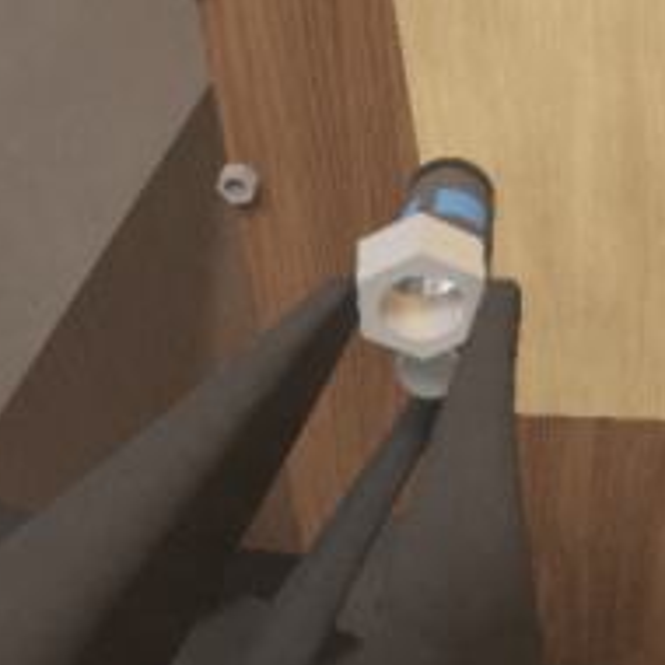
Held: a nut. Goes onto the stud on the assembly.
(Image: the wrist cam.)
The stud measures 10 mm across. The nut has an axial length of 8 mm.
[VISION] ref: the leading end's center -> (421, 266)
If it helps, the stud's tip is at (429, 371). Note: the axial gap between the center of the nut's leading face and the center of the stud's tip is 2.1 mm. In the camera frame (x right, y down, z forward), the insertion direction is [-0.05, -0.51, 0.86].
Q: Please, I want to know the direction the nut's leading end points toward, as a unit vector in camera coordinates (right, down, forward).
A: [-0.12, -0.68, 0.72]
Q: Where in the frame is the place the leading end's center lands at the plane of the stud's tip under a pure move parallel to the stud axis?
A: (422, 259)
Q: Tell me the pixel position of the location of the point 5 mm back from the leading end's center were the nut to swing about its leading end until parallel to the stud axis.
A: (418, 283)
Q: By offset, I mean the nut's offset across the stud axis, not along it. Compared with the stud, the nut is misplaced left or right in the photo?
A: Left
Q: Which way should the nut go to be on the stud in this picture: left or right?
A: right
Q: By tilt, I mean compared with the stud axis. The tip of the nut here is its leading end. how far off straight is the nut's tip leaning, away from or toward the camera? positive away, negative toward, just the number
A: -12°
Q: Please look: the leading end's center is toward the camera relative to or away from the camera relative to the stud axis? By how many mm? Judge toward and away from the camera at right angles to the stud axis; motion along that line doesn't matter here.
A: 17.8 mm toward
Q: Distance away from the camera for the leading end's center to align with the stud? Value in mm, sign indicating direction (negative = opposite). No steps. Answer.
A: 17.8
